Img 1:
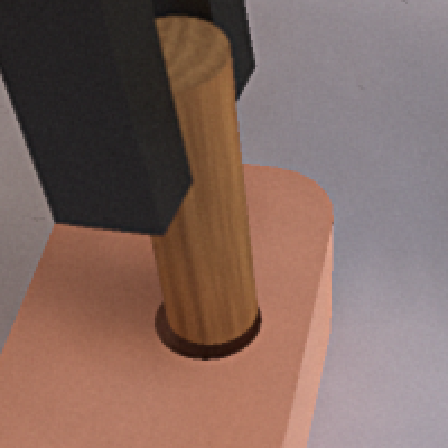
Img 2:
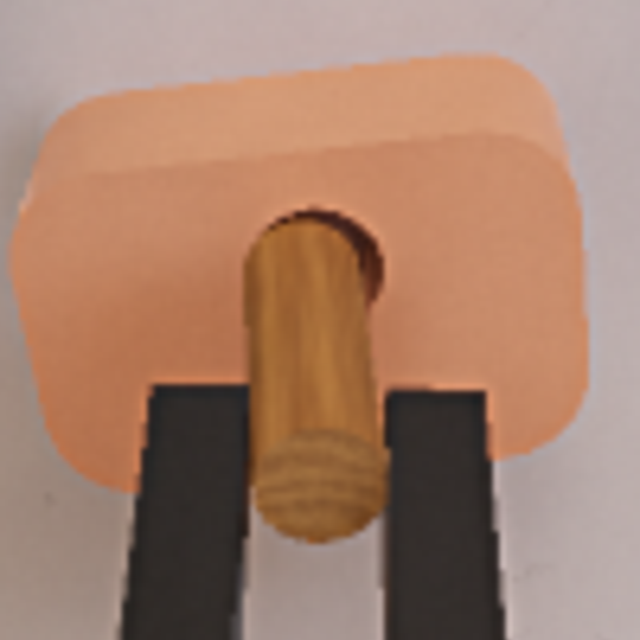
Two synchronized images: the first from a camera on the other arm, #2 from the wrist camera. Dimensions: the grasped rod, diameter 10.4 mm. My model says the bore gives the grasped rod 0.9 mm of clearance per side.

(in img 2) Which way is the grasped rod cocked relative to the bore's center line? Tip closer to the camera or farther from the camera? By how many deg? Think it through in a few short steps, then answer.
If it were straight, the grasped rod would be seen about 27° from end-on
It's seen about 28° from end-on
Its back end leans 28 - 27 = 1° farther from the camera, so its tip points closer to the camera
Answer: closer, 1°

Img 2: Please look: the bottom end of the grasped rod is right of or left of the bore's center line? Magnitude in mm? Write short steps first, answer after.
Tip at [301, 273], bore at [316, 271]
Gap along the axis ≈ 0.5 mm
Pushed straight in, it lands at [301, 271]
Its miss has a component of 15.0 px left
Scale that way ≈ 11.22 px/mm
Offset = 15.0 / 11.22 = 1.3 mm
Answer: left, 1.3 mm

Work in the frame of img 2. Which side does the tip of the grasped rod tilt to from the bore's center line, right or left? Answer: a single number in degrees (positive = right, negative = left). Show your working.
Tip at [301, 273]
30 mm back along its center line: [318, 458]
If it were straight, that would be at [294, 451]
The difference has a component of 23.9 px right
At about 13.12 px/mm, that's 23.9 / 13.12 = 1.8 mm
Its back end leans asin(1.8 / 30) = 3° that way, so its tip points left
Answer: -3
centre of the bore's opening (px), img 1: [208, 320]
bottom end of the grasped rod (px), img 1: [212, 309]
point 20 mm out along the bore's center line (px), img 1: [194, 178]
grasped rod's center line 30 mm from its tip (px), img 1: [177, 89]
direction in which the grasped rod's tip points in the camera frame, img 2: [-0.04, -0.58, 0.82]
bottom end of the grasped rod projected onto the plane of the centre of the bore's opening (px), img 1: [212, 312]

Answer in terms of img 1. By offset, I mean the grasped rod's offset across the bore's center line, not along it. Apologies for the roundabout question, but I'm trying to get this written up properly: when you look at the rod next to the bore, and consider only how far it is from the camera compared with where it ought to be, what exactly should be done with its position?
Move it closer to the camera

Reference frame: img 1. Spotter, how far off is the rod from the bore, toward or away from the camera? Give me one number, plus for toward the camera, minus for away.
-1.2 mm

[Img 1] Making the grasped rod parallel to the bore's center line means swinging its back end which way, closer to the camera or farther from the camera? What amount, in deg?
farther, 3°

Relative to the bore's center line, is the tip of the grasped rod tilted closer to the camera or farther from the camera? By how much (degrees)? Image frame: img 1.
farther, 3°
